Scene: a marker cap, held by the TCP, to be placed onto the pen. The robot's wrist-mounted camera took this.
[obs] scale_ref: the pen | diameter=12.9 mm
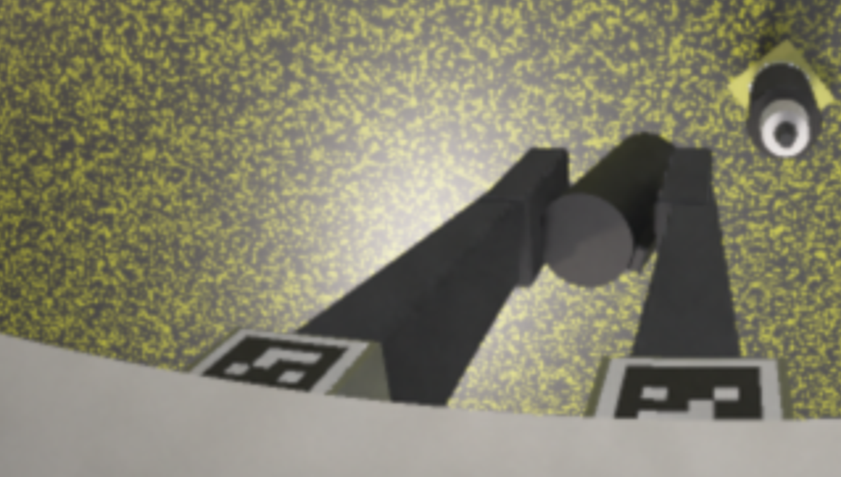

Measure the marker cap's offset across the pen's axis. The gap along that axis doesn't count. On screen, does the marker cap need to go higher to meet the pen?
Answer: Yes

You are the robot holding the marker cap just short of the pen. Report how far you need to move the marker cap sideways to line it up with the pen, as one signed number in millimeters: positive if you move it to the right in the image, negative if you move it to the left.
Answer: +32.3 mm

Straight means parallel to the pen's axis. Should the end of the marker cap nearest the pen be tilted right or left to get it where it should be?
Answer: left

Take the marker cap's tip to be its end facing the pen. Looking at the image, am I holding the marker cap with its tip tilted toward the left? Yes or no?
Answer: No
